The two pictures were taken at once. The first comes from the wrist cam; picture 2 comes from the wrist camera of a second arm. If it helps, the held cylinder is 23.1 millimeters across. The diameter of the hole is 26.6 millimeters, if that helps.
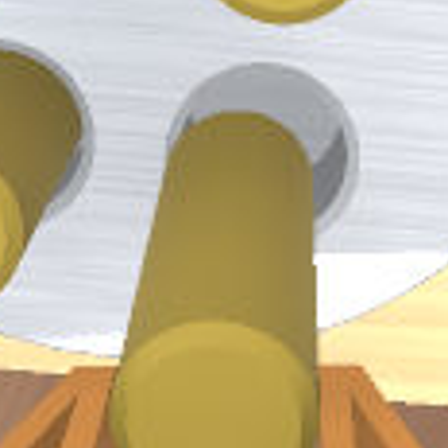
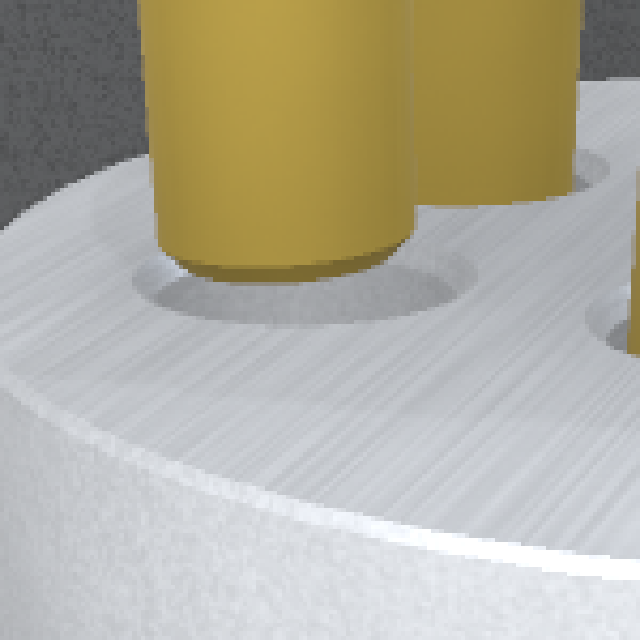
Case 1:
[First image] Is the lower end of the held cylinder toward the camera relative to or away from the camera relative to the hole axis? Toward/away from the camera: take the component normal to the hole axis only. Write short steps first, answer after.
The first image: leading end at [239, 178], hole at [262, 160]
The second image: leading end at [287, 255], hole at [304, 275]
Let g be the gap along the axis, d the offset away from the first image's camera, and s the offset to the right in the first image
s ≈ -3.4 mm
In the first image it looks 3.0 mm out along the axis: 0.27 g + 0.96 d + 0.02 s = 3.0
In the second image it looks 1.7 mm out along the axis: 0.96 g + 0.1 d - 0.24 s = 1.7
Solving: g = 0.6 mm, d = 3.0 mm
Final answer: Away
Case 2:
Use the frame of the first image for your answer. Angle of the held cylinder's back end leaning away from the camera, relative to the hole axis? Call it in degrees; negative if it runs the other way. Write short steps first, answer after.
If it were straight, the held cylinder would be seen about 16° from end-on
It's seen about 19° from end-on
Its back end leans 19 - 16 = 3° away from the camera, so its leading end points toward the camera
Final answer: 3
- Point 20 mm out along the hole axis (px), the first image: [259, 198]
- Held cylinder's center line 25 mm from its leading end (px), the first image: [233, 236]
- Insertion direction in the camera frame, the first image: [0.01, -0.38, 0.93]
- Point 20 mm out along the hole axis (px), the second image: [303, 32]
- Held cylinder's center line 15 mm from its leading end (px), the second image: [278, 77]
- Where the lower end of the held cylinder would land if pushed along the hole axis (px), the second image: [287, 262]
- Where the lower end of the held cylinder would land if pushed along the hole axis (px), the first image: [239, 177]
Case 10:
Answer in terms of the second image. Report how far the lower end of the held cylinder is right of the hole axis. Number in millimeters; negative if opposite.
-1.5
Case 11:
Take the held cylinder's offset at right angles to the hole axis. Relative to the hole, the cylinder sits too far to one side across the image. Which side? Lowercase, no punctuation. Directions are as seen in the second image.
left
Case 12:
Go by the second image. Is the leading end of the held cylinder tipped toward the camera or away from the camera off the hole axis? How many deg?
1° toward
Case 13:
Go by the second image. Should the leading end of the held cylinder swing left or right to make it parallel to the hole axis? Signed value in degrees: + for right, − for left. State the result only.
-3
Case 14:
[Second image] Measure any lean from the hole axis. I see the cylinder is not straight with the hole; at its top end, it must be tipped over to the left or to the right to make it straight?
It must be tipped to the right.
